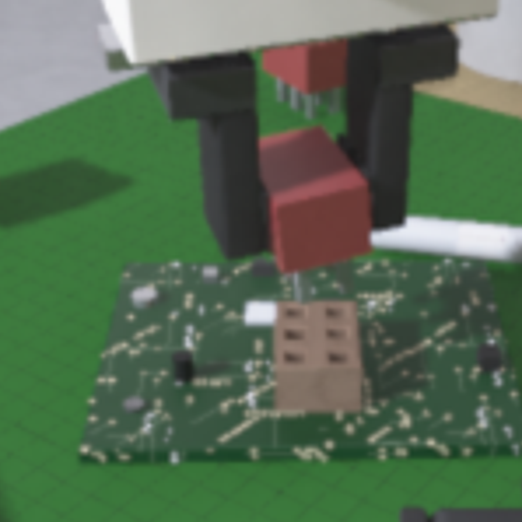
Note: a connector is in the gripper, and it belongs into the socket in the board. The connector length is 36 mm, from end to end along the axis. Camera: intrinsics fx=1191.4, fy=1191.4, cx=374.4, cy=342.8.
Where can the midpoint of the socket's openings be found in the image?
(317, 332)
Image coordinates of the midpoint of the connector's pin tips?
(311, 273)
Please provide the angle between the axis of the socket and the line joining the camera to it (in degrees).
58
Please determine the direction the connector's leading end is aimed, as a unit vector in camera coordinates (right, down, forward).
[0.06, 0.79, 0.61]
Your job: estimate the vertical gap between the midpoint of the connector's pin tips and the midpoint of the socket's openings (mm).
16
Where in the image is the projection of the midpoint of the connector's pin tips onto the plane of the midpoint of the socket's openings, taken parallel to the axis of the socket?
(312, 321)
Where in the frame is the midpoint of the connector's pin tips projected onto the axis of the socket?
(316, 283)
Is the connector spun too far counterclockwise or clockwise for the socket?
Counterclockwise
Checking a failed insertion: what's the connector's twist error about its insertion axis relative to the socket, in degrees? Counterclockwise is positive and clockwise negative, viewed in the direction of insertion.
18°
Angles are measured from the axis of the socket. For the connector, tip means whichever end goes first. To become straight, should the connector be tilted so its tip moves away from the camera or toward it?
It should be tilted so its tip moves toward the camera.
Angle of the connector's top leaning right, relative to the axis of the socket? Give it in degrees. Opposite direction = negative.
-5
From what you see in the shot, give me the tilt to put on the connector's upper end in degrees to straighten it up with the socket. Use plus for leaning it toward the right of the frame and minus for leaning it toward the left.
5°
